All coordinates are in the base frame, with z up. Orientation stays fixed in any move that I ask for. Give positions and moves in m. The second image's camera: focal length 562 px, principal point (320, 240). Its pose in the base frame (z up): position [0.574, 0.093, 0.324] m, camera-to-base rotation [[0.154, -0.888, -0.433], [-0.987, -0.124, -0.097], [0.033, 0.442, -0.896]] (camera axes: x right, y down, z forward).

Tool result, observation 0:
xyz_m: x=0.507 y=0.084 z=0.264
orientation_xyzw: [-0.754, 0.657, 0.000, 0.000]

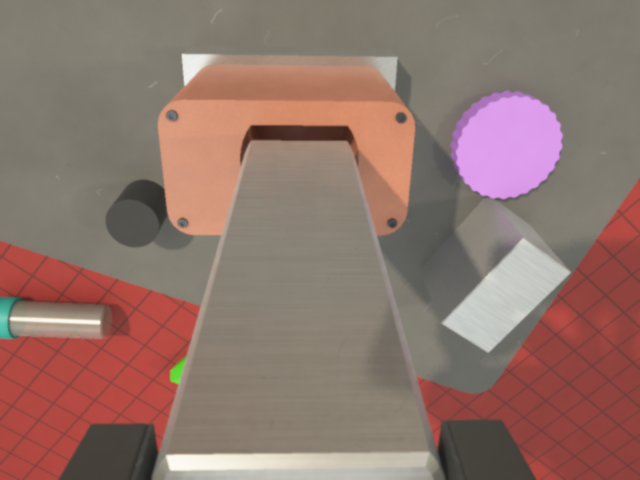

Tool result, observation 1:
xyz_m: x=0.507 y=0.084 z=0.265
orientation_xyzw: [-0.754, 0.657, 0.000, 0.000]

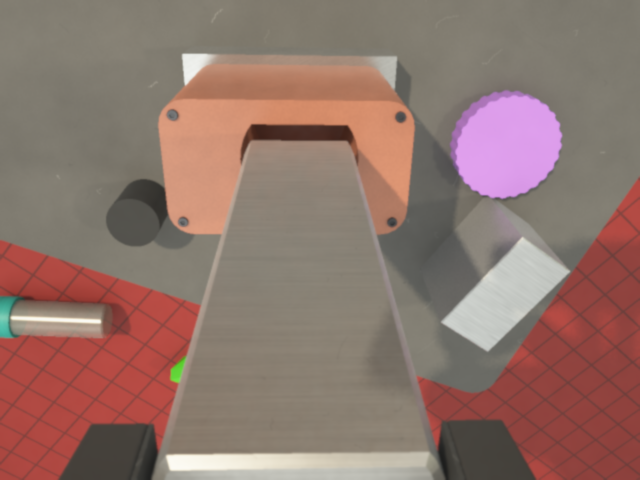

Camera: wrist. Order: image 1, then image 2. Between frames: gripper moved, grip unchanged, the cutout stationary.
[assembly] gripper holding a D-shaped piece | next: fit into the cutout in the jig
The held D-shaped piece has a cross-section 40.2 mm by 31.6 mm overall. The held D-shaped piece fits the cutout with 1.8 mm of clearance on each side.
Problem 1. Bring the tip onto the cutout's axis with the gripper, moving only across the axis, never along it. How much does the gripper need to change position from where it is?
x=0.001 y=0.000 z=0.000
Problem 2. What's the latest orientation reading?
[-0.754, 0.657, 0.000, 0.000]
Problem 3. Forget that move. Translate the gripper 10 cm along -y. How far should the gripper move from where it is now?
x=0.000 y=-0.100 z=0.000
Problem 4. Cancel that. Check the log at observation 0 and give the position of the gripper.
x=0.507 y=0.084 z=0.264
